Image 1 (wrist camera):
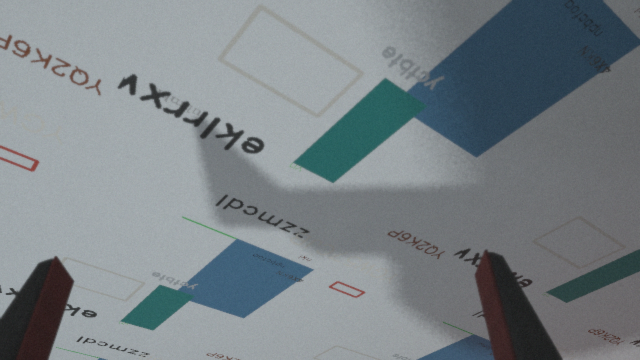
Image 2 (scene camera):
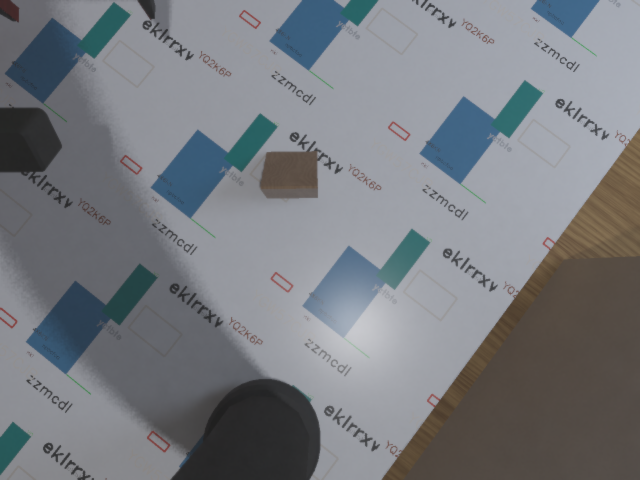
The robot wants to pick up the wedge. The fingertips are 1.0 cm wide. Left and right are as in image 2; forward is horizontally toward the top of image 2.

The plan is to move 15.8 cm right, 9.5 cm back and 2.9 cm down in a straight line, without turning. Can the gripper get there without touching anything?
Yes
